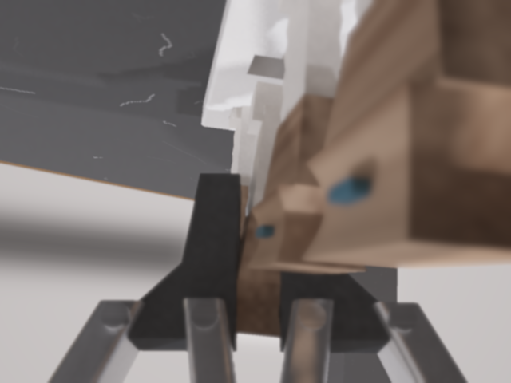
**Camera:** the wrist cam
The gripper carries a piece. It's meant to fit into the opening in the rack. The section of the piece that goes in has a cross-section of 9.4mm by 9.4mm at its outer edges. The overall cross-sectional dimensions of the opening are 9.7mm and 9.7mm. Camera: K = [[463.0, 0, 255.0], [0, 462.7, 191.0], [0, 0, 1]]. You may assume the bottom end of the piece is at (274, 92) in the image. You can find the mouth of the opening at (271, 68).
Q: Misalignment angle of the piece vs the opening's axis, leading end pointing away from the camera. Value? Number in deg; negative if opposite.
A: -0.2

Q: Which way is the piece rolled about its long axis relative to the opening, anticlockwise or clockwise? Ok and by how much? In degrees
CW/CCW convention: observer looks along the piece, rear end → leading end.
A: anticlockwise, 3.4°

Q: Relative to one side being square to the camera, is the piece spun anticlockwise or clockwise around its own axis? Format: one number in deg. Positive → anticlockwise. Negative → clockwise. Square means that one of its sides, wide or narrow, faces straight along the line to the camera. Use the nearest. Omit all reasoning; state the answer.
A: -7.2

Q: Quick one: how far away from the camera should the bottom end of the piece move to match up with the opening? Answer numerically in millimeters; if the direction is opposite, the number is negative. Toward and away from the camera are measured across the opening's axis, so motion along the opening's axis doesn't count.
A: -0.5

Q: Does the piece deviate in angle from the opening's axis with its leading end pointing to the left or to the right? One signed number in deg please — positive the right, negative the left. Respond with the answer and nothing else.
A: 2.6

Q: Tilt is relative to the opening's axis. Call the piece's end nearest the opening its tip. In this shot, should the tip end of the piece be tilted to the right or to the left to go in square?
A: It should be tilted to the left.

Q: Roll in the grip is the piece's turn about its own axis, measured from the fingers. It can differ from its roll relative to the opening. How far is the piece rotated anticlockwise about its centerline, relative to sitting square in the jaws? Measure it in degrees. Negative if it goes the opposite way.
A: -8.0
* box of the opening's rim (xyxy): [246, 54, 298, 80]
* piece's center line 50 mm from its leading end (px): (247, 324)
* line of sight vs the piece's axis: 66.3°
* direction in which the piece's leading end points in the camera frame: [0.12, -0.97, 0.20]
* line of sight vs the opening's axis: 63.2°
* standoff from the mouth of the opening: 5.6 mm
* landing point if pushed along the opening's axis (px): (276, 69)
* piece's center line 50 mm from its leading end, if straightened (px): (258, 326)
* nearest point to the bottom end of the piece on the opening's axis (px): (269, 91)
